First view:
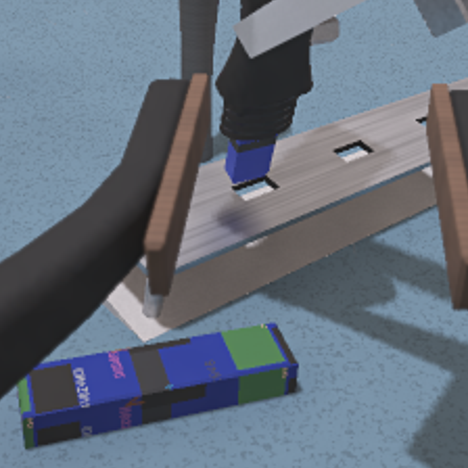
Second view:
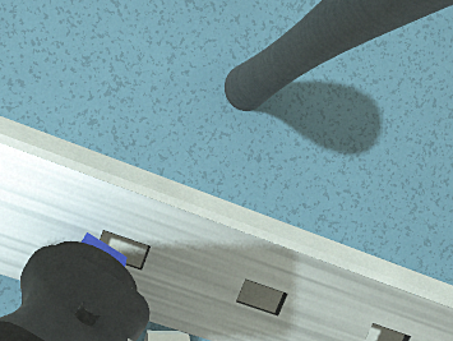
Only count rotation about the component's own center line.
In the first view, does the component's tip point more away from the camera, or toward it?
Away

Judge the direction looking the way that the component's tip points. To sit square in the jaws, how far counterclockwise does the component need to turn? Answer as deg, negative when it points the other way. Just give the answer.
+29

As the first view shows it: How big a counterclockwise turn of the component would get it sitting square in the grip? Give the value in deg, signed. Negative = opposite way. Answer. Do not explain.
+29

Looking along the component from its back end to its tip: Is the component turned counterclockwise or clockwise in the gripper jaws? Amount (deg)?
29 deg clockwise
